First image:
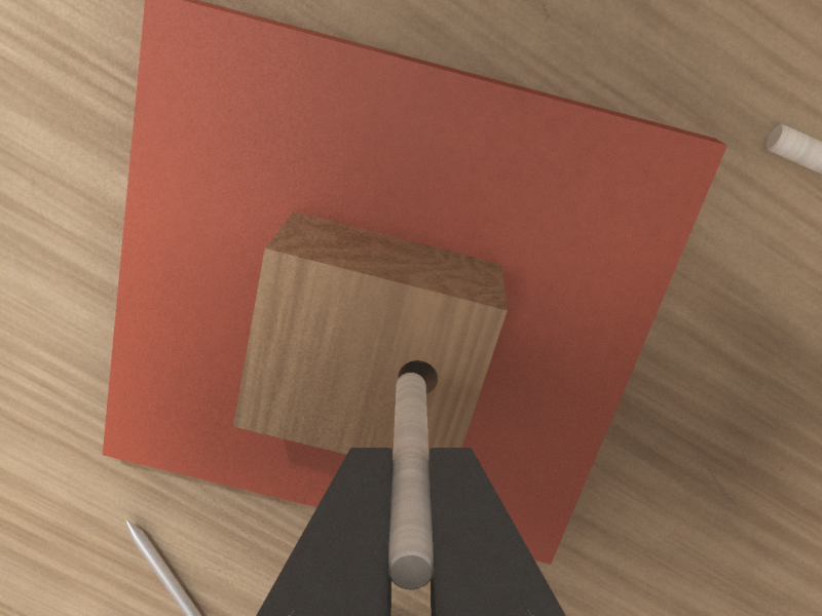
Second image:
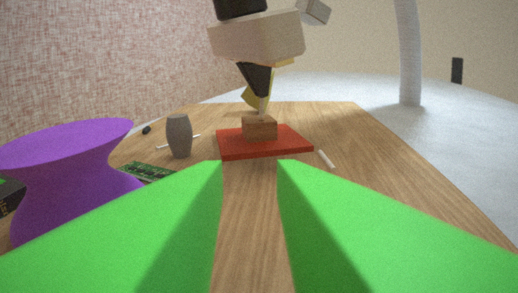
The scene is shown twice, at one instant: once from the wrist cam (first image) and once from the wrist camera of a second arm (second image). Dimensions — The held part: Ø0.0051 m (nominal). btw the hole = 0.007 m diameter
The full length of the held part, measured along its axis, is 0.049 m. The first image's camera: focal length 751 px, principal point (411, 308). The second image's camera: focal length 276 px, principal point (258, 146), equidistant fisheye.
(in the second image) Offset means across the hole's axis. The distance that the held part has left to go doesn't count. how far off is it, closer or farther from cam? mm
farther, 1.0 mm
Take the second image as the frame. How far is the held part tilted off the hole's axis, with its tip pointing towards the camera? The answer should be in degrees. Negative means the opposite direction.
-1
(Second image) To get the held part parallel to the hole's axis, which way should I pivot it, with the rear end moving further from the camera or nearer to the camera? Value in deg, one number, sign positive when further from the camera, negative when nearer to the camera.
1
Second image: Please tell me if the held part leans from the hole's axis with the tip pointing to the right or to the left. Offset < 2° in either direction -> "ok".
left
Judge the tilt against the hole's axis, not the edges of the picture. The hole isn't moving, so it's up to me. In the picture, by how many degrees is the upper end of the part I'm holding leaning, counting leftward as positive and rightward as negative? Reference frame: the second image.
-6°
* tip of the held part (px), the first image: (410, 385)
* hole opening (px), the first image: (417, 378)
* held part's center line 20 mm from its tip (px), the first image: (410, 442)
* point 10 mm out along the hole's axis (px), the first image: (414, 407)
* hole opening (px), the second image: (261, 120)
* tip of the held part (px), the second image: (260, 117)
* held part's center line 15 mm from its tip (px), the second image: (261, 105)
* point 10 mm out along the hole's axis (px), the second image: (260, 112)
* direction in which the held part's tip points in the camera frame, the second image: [-0.07, 0.94, 0.34]
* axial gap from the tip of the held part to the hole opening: 3.2 mm
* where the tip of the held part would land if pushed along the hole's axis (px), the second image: (260, 120)
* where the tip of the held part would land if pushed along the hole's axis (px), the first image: (412, 376)
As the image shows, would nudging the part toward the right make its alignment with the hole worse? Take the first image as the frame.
No
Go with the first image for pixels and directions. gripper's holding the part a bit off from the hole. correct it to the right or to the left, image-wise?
to the right
